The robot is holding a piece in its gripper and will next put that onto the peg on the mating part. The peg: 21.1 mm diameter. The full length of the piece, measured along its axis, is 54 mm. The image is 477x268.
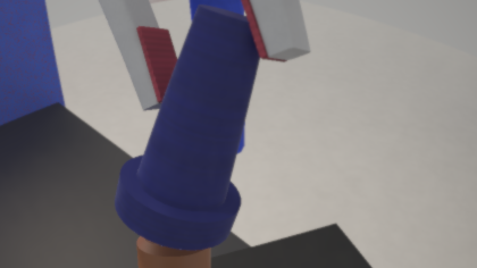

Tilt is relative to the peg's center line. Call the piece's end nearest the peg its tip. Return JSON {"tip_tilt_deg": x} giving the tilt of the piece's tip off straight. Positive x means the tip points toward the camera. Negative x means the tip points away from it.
{"tip_tilt_deg": -15}
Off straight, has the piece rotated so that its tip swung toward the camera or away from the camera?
Away from the camera
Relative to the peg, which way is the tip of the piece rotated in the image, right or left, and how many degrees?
Left, 15 degrees
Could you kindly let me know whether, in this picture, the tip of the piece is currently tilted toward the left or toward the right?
The tip is tilted toward the left.
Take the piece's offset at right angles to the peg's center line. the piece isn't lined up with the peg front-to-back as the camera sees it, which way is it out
forward, toward the camera
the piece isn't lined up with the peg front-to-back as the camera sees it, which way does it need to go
back, away from the camera
